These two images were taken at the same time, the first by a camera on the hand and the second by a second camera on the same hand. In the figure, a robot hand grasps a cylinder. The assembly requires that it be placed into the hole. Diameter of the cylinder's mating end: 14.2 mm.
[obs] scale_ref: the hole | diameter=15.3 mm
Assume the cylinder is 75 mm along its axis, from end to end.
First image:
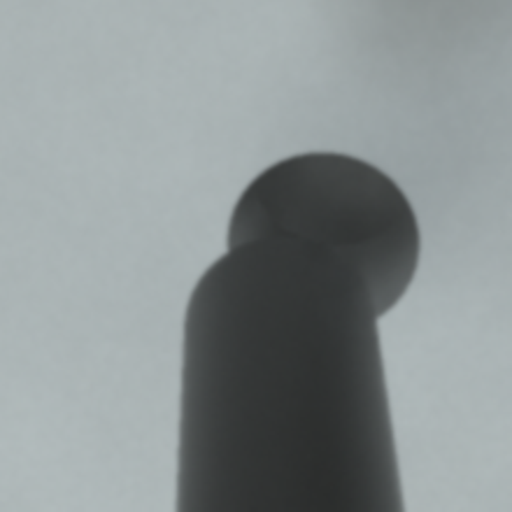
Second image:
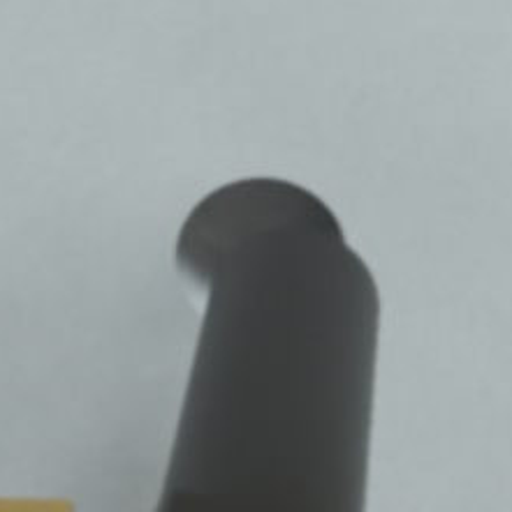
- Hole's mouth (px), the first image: (323, 243)
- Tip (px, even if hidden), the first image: (279, 316)
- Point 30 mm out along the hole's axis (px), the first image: (298, 410)
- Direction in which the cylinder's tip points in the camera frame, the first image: [-0.09, -0.20, 0.97]
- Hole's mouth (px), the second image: (261, 258)
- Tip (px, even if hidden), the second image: (295, 296)
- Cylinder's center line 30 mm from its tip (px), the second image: (269, 463)
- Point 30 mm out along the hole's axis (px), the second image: (268, 408)
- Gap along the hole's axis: 11 mm
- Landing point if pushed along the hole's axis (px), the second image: (291, 245)
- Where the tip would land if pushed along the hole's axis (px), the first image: (290, 259)
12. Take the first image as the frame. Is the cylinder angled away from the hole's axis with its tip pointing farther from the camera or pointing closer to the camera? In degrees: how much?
Farther, 1 degree
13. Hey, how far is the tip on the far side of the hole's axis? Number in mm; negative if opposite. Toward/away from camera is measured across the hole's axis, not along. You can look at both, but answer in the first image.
2
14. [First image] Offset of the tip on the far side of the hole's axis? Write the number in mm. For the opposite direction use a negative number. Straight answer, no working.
2
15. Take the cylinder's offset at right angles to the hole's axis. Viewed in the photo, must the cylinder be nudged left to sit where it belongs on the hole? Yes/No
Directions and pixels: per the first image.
No
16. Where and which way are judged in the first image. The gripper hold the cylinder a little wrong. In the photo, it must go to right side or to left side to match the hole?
Right side
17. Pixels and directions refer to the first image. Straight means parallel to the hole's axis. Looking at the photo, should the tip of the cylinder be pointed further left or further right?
It should be pointed further right.
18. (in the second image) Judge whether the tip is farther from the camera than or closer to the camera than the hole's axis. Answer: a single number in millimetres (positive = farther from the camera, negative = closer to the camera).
-1
